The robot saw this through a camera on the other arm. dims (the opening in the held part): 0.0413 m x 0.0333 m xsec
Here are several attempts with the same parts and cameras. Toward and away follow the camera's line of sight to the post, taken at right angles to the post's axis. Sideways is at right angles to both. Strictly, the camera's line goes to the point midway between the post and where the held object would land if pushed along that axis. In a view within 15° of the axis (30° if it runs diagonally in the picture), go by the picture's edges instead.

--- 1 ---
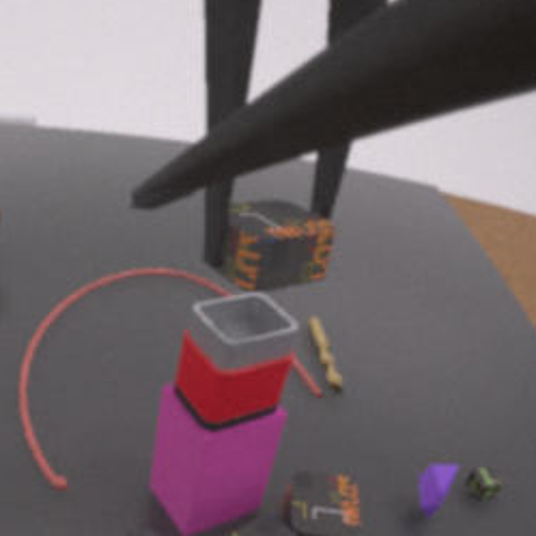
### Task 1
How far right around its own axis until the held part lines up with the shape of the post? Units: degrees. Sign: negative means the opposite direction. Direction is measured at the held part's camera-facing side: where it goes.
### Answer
-2

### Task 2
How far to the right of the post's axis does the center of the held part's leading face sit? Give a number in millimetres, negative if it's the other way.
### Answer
2.6

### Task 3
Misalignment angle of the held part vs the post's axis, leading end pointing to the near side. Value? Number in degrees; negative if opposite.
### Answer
3

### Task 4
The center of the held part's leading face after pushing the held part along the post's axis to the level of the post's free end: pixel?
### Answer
(252, 317)

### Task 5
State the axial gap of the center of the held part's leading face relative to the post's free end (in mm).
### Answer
25.0

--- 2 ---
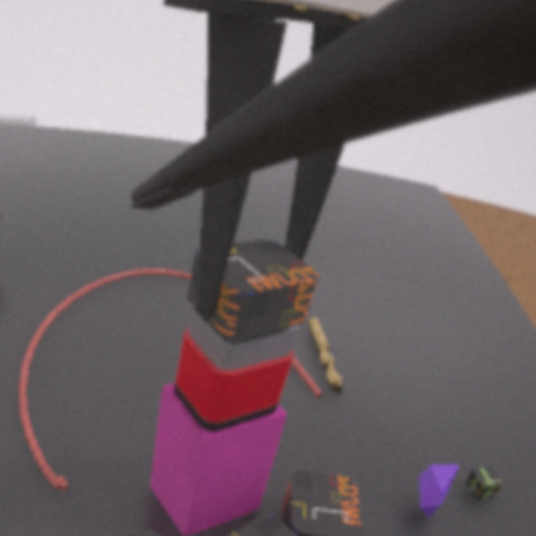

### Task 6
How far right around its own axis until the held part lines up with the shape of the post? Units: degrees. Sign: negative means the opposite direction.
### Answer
0

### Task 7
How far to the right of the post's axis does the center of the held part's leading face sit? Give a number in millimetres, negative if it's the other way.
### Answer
-0.5

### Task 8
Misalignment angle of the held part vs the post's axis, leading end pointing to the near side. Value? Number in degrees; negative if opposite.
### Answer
0

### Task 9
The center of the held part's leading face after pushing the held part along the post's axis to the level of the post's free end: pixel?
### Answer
(245, 316)

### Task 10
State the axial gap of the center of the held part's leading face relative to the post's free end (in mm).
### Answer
4.3

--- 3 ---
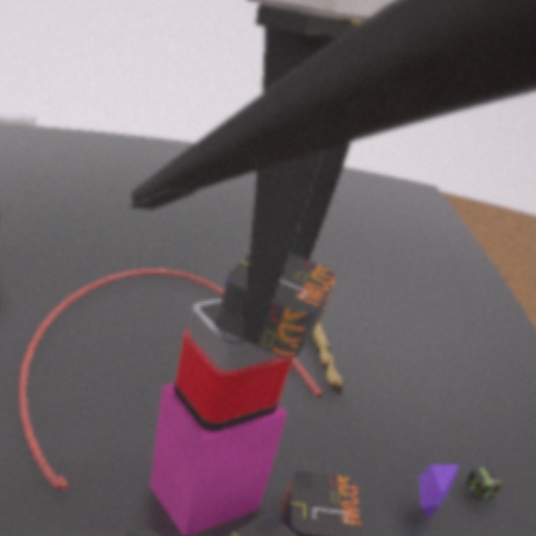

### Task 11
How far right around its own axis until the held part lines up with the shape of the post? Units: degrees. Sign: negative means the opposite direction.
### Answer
-32

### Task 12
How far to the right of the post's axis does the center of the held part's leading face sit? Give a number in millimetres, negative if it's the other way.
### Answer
10.6

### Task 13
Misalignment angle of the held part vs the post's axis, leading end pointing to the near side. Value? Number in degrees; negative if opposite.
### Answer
0

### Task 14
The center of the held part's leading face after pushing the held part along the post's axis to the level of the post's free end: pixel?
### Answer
(268, 327)

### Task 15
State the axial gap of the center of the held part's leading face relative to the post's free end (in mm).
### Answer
3.8

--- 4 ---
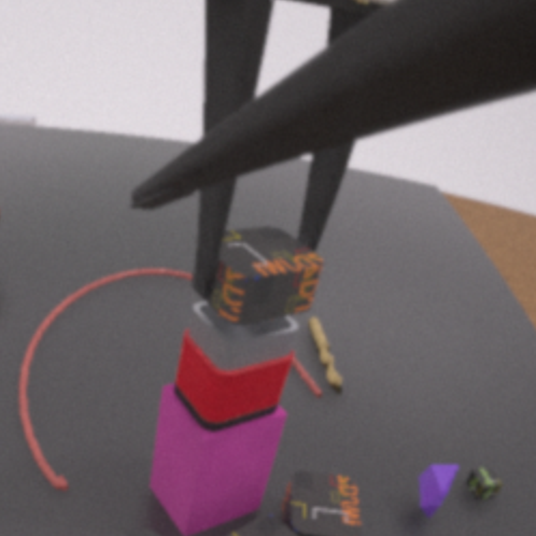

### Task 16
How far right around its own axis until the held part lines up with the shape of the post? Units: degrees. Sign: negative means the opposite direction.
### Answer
0

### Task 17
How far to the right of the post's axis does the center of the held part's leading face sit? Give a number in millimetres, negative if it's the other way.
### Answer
0.0

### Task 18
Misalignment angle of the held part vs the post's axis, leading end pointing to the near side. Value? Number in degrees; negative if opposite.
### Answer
0

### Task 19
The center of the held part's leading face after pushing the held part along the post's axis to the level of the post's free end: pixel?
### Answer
(246, 316)

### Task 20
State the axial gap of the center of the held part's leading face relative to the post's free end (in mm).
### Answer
10.9

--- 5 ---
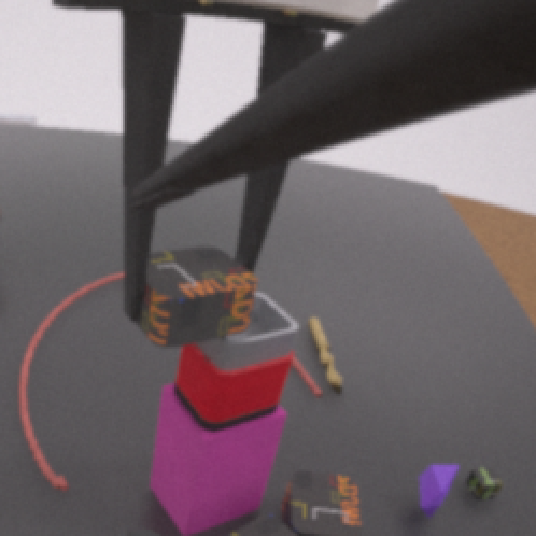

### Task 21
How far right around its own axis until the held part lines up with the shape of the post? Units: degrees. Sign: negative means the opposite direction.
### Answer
0

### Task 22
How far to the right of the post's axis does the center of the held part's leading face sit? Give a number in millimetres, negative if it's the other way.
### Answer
-24.9

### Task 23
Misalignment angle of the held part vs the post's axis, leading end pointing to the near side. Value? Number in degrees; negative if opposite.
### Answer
2

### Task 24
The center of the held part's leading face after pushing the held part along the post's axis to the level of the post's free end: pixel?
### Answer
(185, 320)

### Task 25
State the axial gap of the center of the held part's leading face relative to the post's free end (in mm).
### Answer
1.8

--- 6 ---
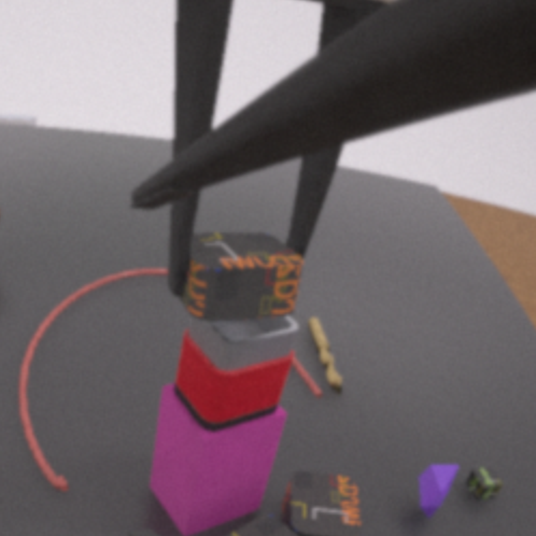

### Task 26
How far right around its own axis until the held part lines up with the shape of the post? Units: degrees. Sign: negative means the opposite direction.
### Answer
13

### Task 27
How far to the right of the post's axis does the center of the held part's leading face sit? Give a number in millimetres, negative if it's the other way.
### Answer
-7.5

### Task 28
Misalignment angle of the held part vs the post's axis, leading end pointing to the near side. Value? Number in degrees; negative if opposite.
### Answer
5

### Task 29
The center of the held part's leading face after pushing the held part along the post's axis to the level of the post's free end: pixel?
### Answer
(226, 322)

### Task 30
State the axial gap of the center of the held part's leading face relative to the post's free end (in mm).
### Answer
12.2

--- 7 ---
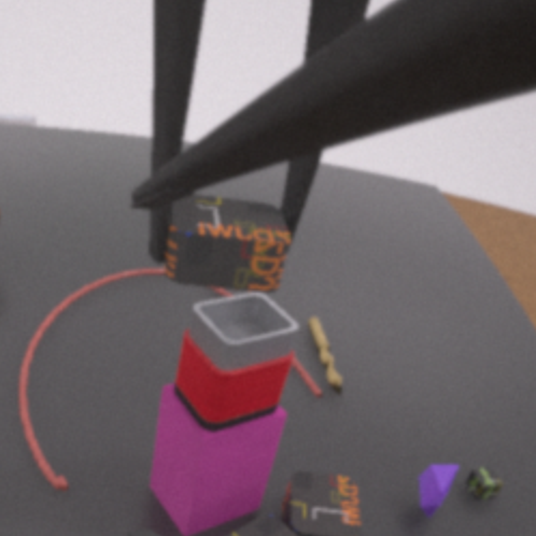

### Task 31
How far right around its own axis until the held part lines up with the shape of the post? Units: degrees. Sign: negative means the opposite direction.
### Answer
30

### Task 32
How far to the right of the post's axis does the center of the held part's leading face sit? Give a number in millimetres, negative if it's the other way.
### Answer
-14.9

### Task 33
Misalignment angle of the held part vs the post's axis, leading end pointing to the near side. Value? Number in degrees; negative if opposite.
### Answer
-1

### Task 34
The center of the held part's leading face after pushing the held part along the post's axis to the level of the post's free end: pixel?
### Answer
(210, 317)

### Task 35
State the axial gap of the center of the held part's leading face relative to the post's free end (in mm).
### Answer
25.2

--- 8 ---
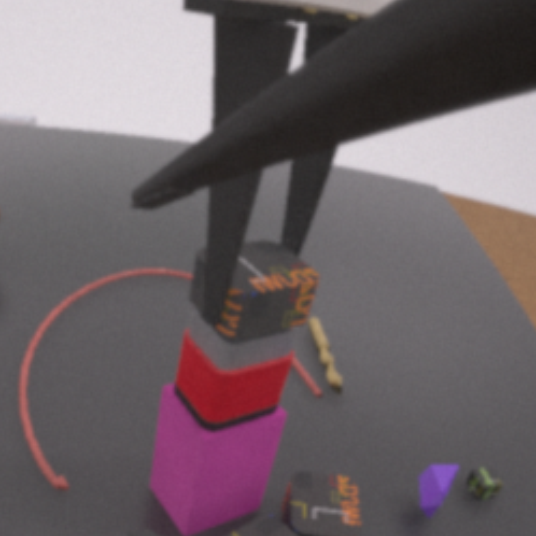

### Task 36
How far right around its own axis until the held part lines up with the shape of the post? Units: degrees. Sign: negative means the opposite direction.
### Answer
0

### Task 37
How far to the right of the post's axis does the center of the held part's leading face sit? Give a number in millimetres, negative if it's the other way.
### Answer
0.1

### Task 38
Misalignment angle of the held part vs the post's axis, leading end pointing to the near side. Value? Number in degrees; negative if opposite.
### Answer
0

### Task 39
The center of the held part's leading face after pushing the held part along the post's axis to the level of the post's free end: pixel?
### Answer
(246, 316)

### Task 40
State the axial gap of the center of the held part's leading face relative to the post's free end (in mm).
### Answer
4.1
